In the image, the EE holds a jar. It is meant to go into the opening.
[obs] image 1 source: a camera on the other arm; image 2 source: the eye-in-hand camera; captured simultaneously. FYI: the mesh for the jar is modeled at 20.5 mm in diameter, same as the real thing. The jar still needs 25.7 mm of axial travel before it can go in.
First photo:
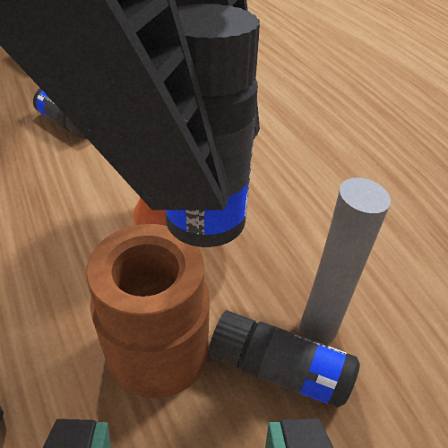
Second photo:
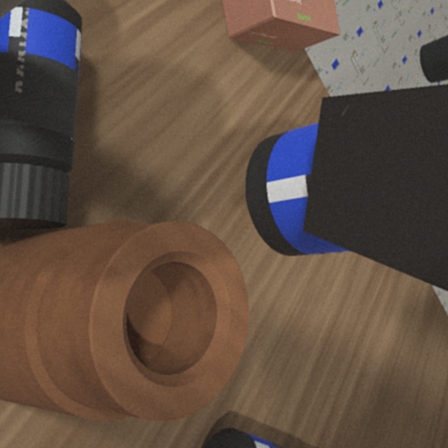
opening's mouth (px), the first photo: (144, 265)
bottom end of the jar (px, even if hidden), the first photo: (205, 223)
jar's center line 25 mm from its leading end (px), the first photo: (206, 144)
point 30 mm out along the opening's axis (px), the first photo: (135, 192)
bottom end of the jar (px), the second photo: (279, 196)
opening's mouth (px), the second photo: (182, 317)
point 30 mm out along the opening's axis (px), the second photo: (303, 317)
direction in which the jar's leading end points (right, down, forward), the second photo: [-0.80, 0.13, 0.58]
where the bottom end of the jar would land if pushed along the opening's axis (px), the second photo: (181, 213)
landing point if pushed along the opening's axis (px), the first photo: (204, 284)
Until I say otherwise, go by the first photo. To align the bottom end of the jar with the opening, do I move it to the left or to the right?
left
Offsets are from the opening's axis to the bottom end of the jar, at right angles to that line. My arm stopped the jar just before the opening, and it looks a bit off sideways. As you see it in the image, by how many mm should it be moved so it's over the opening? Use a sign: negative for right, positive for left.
+18 mm
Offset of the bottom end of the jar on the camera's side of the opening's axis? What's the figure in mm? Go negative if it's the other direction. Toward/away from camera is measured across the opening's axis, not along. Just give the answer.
+9
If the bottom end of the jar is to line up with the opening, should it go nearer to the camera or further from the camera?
further
